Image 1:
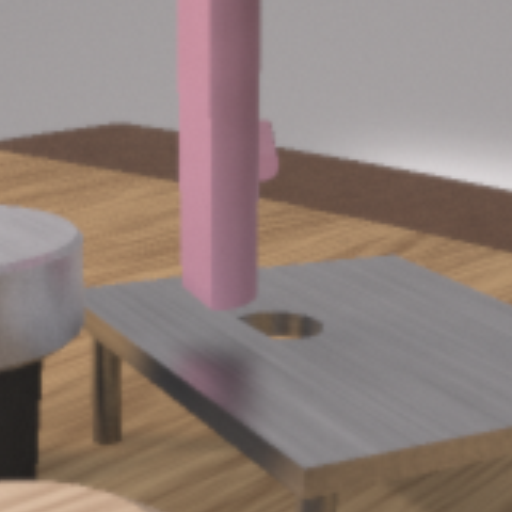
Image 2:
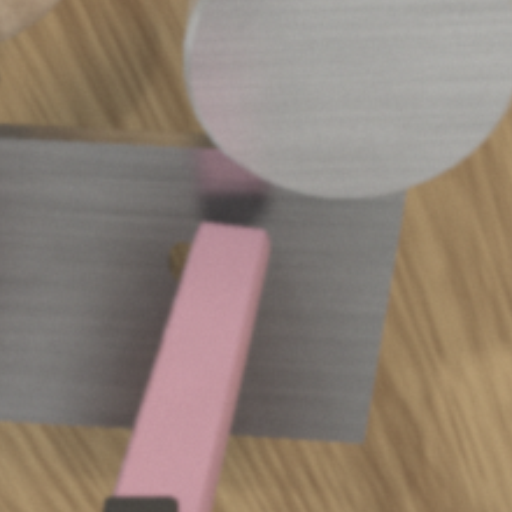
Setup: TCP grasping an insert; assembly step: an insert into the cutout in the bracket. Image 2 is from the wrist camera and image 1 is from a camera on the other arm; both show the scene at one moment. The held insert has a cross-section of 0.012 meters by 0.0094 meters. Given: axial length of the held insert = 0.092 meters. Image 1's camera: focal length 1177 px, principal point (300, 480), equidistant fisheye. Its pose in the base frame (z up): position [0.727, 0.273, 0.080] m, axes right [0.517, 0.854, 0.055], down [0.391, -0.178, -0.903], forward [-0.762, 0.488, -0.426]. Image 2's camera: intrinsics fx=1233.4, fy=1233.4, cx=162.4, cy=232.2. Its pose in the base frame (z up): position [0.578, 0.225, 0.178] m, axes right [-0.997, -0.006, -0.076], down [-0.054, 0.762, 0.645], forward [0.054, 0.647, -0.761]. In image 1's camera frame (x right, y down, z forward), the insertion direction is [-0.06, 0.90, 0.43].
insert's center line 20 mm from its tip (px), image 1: (216, 166)
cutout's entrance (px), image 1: (279, 325)
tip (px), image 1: (217, 292)
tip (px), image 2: (232, 244)
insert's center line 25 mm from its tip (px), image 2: (205, 342)

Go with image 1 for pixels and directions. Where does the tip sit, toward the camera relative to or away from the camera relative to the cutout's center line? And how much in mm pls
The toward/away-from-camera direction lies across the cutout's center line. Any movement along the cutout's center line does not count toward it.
1.1 mm toward
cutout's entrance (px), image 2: (208, 263)
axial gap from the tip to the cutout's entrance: 5.1 mm

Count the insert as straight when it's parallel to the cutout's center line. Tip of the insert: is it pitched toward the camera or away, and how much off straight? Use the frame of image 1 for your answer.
Away, 9°

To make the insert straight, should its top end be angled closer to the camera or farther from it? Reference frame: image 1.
It should be angled farther from the camera.
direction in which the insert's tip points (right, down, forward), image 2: [0.20, -0.55, 0.81]
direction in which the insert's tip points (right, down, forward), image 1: [-0.03, 0.82, 0.57]
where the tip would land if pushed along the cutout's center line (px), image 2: (233, 223)
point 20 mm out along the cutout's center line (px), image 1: (285, 196)
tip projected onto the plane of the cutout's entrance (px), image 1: (216, 324)

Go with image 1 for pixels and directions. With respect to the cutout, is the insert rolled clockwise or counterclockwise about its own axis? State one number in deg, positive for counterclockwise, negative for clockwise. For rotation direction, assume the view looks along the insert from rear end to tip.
0

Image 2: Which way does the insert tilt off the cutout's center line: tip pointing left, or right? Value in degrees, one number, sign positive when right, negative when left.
7
